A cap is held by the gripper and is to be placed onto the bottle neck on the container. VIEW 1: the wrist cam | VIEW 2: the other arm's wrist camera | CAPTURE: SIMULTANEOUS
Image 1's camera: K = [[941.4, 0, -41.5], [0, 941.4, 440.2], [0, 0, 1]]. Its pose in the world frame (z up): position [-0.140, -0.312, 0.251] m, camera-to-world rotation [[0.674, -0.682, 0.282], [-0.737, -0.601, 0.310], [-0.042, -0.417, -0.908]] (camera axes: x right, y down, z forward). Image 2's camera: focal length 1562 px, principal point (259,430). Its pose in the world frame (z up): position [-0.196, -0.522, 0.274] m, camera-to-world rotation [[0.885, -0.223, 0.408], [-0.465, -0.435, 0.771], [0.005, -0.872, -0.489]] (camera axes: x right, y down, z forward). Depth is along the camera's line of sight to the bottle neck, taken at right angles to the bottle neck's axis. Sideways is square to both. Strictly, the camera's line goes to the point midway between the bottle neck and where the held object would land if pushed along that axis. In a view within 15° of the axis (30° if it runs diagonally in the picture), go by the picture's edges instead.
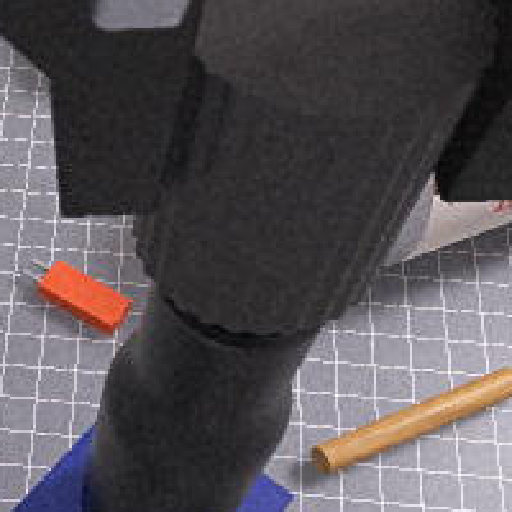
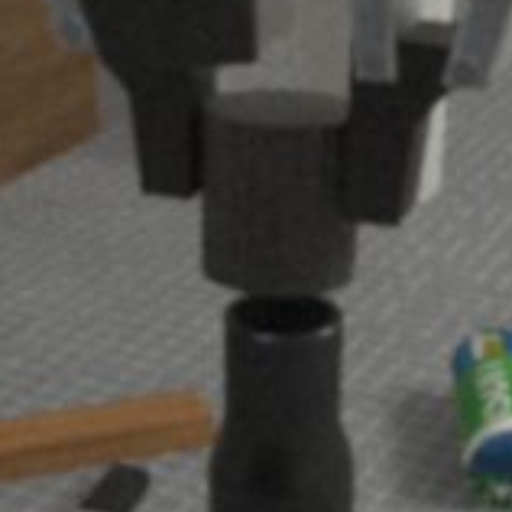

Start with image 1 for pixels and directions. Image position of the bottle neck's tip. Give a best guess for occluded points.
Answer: (246,274)
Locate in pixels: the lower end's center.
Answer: (254,237)
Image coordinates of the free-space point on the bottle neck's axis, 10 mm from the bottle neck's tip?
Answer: (266,224)
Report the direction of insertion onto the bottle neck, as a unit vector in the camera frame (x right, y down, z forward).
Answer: [0.04, 0.42, 0.91]
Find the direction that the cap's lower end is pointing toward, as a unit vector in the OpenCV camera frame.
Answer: [0.04, 0.49, 0.87]
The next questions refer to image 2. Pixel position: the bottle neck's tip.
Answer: (283,312)
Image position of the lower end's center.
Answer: (277,270)
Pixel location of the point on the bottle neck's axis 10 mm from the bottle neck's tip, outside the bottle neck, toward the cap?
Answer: (284,262)
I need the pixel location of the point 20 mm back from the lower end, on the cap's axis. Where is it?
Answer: (281,164)
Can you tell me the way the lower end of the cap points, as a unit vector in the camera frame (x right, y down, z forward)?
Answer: [-0.03, 0.91, 0.42]
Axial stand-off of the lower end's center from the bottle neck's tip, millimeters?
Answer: 8.4 mm
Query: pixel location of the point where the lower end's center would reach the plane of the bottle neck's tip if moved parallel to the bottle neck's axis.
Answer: (277,312)
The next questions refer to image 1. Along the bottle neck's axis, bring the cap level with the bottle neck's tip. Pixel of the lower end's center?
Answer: (238,278)
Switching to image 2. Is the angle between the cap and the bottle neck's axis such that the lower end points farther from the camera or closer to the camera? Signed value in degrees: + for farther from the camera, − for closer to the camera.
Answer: -5
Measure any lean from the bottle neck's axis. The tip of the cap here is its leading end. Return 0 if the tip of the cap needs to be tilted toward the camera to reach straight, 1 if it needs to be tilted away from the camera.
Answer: 1
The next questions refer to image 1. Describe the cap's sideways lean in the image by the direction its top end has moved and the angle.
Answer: Left, 2°
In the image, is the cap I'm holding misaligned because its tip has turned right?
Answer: Yes
